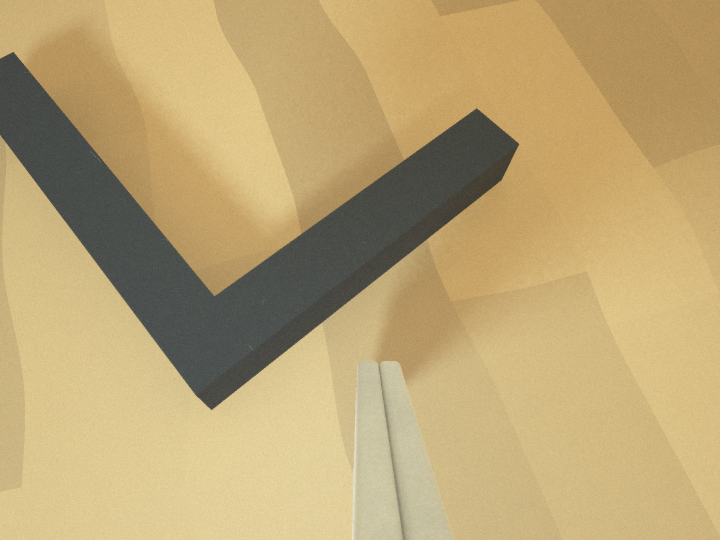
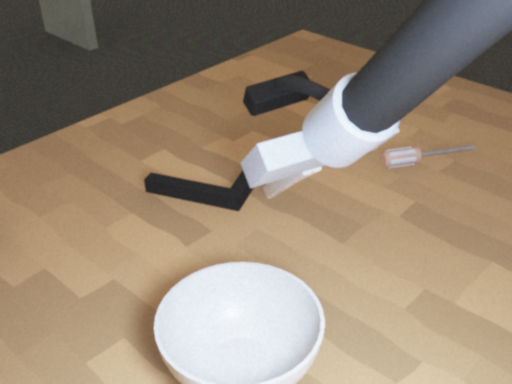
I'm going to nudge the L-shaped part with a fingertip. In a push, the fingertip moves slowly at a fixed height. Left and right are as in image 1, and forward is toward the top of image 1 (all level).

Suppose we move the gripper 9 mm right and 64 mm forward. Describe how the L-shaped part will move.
It slides, and turns counterclockwise by about 15° (seen from above).
